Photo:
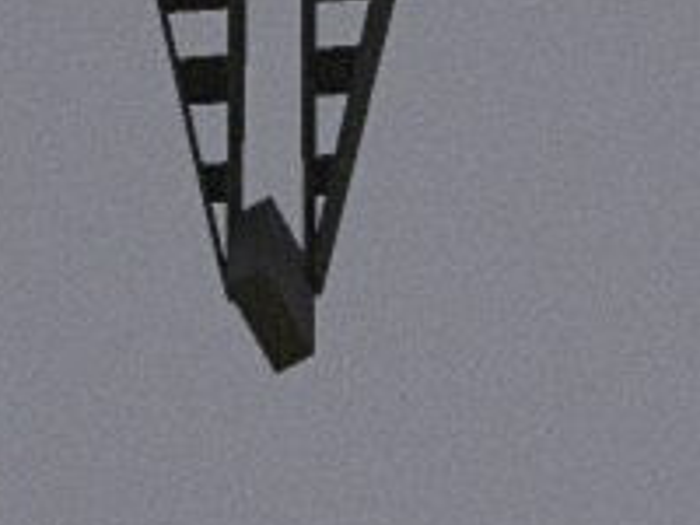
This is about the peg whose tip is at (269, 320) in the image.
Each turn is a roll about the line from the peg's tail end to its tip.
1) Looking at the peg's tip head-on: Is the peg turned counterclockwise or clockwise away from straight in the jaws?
counterclockwise
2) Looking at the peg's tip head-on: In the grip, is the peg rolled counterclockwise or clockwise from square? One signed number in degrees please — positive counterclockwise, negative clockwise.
23
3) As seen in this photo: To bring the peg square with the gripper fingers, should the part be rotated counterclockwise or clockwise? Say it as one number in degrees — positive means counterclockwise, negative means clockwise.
-23
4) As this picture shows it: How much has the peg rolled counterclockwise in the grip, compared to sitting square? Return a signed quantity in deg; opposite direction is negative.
23
